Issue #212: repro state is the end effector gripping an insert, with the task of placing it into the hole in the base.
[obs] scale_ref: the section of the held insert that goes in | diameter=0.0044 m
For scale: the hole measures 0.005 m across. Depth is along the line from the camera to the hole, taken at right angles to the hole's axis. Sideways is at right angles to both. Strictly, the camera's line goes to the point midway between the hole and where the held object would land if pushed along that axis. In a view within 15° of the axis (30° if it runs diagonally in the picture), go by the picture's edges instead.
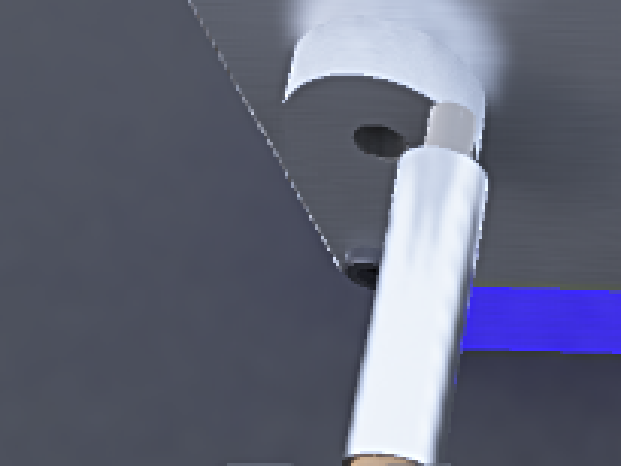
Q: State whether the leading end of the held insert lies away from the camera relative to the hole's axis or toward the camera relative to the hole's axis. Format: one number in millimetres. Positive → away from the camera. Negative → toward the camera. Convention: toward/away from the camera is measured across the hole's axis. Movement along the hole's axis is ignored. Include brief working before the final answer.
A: Tip at (453, 116), hole at (381, 143)
Gap along the axis ≈ 0.2 mm
Pushed straight in, it lands at (454, 114)
Its miss has a component of 48.0 px toward the camera
Scale that way ≈ 6.48 px/mm
Offset = 48.0 / 6.48 = 7.4 mm
=> -7.4
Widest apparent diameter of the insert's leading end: 47 px
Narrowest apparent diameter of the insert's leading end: 28 px
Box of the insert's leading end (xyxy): [431, 100, 476, 131]
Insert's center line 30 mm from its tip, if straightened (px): (412, 381)
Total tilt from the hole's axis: 3°
